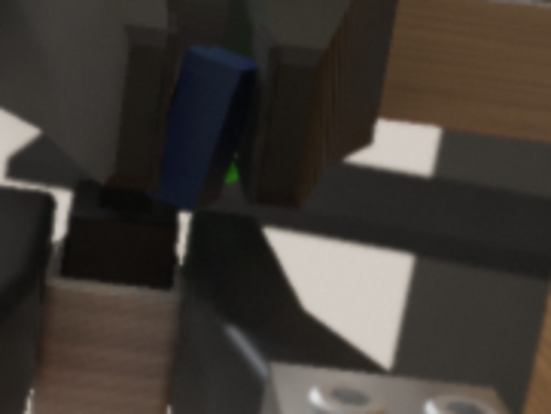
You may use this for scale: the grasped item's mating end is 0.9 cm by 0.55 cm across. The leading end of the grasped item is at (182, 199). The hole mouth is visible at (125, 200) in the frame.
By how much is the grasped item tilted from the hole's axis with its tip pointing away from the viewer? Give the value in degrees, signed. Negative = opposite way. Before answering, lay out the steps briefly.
If it were straight, the grasped item would be seen about 76° from end-on
It's seen about 76° from end-on
Its back end leans 76 - 76 = 0°
So: 0

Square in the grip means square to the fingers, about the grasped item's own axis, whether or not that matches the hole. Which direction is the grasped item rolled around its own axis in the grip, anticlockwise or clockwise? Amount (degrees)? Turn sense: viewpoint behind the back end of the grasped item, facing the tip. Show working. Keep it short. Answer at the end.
Across its tip, its midline runs from (158, 189) to (205, 208)
Square in the fingers, that would run from (157, 191) to (206, 206)
So it's rolled about 22° clockwise
So: Clockwise, 22°

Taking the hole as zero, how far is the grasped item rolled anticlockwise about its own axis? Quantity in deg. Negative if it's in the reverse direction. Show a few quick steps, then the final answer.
Across its tip, its midline runs from (158, 189) to (205, 208)
Matched to the hole, that would run from (157, 191) to (206, 206)
So it's rolled about 22° clockwise
So: -22

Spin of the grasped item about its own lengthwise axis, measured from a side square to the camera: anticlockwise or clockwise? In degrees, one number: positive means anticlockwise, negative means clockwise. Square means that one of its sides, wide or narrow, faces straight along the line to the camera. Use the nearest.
-15

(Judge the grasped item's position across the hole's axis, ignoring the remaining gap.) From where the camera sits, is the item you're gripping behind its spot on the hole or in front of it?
In front

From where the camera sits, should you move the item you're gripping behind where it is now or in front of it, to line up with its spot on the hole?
Behind

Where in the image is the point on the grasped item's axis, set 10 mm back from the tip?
(211, 110)

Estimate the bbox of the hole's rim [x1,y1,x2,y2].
[97, 186, 151, 214]

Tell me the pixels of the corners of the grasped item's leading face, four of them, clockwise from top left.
(143, 195), (173, 184), (218, 202), (192, 215)

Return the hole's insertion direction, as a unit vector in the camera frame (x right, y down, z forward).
[-0.13, 0.97, 0.20]

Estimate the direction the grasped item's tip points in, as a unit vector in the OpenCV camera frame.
[-0.31, 0.93, 0.21]

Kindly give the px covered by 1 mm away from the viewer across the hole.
2.2

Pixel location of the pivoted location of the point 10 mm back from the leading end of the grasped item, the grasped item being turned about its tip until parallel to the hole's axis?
(195, 106)

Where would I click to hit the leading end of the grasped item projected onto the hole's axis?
(128, 176)

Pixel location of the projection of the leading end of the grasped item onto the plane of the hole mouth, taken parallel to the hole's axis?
(178, 223)
